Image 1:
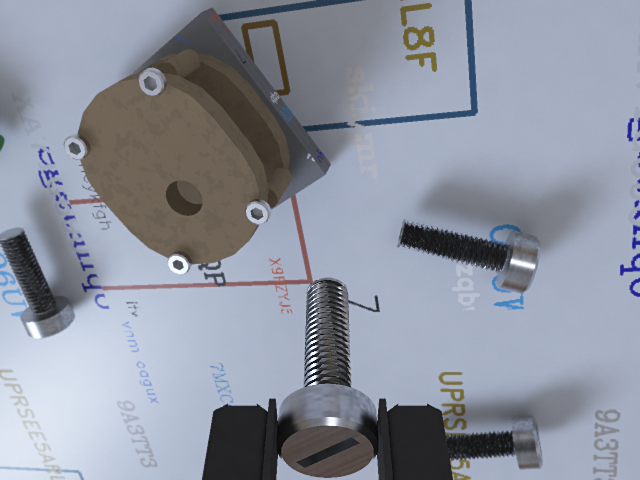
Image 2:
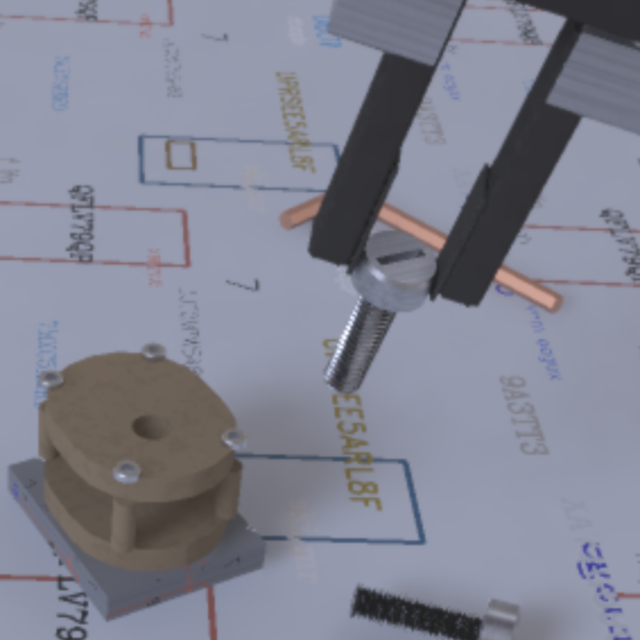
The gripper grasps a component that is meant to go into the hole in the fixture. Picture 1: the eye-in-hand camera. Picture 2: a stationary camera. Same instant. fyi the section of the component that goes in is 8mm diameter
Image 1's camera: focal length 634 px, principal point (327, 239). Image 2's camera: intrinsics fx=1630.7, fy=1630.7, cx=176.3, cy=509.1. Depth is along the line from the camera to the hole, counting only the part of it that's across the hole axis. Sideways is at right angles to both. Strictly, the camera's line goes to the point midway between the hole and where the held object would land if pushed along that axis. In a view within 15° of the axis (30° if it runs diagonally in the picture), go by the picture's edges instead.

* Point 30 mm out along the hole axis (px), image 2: (161, 307)
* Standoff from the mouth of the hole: 22 mm

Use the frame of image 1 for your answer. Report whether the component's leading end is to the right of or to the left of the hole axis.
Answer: Right

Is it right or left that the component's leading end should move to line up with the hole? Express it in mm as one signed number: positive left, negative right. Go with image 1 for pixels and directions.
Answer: 35
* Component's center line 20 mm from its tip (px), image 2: (375, 310)
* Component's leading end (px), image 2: (341, 380)
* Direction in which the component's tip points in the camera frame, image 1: [0.00, -0.63, 0.78]
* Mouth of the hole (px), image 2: (152, 427)
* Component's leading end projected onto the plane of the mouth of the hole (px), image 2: (327, 467)
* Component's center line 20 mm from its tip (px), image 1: (327, 376)
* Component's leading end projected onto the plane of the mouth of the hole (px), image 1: (347, 236)
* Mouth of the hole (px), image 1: (184, 198)

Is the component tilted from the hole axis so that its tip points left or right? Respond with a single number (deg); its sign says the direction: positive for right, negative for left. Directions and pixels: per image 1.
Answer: -15

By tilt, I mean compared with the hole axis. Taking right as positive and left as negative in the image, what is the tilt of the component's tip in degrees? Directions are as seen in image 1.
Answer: -15°

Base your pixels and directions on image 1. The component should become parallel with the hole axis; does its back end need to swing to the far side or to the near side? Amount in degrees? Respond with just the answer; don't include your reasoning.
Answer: Near side, 3 degrees

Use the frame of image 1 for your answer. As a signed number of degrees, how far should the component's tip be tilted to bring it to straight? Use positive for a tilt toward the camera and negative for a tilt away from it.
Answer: -3°
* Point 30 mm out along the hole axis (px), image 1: (119, 265)
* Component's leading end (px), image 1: (327, 291)
